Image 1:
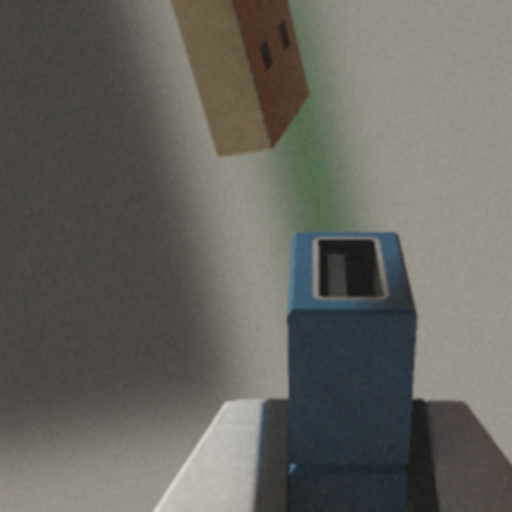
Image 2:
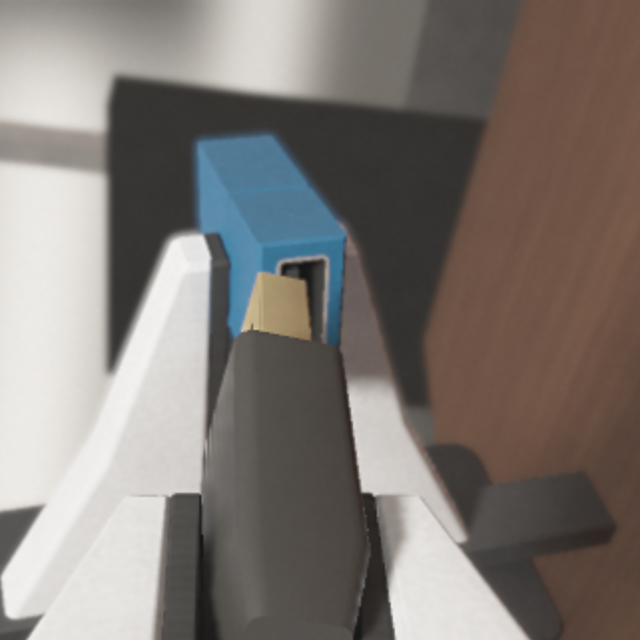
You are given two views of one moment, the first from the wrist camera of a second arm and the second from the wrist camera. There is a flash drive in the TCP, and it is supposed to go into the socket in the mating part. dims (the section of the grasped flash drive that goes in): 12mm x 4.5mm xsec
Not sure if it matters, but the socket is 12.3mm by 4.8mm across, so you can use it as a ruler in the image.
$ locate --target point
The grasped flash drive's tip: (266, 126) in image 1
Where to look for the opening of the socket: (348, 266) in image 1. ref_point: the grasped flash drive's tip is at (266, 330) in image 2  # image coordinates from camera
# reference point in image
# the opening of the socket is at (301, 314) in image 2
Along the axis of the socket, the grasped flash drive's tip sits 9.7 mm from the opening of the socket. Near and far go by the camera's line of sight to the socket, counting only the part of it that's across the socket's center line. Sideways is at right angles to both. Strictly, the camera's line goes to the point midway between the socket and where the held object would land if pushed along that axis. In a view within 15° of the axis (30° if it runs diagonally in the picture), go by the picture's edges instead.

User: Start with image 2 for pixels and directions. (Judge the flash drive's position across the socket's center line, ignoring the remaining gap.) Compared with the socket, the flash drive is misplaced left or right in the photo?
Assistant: Left

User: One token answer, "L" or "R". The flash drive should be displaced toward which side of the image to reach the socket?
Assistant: R

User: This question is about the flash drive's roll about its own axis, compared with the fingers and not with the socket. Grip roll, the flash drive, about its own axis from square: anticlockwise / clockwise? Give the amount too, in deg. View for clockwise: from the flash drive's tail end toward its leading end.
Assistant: Clockwise, 13°

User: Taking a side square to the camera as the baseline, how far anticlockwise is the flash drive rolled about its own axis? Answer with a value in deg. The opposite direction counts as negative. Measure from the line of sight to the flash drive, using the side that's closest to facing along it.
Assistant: -16

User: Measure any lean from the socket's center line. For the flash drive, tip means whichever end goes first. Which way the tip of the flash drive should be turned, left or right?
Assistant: It should be turned to the left.

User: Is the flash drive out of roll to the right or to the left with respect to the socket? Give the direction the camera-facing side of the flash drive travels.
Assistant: Right

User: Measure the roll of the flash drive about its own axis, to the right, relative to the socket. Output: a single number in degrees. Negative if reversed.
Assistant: 13

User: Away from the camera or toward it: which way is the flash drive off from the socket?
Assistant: toward

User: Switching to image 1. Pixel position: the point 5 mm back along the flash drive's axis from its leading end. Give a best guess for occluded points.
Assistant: (249, 60)

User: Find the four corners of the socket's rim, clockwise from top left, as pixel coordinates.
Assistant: (317, 239), (374, 239), (384, 298), (318, 298)

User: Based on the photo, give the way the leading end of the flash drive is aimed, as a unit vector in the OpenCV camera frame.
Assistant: [0.23, 0.81, 0.55]

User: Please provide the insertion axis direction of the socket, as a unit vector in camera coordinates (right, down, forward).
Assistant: [0.00, 0.86, 0.51]

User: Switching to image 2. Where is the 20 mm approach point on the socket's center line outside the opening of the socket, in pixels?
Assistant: (363, 419)

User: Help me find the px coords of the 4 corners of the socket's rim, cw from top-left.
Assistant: (280, 262), (325, 258), (321, 362), (278, 368)

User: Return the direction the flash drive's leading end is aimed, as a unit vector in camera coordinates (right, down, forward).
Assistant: [-0.02, -0.65, 0.76]

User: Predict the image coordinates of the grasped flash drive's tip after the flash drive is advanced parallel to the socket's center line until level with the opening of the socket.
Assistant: (241, 283)

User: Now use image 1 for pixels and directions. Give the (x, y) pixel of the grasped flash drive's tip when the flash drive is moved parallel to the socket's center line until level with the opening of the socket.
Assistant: (269, 247)

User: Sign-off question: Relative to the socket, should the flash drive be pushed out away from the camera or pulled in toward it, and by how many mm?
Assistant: In toward the camera, 4 mm

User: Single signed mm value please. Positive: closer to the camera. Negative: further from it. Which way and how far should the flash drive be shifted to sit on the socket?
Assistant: 4
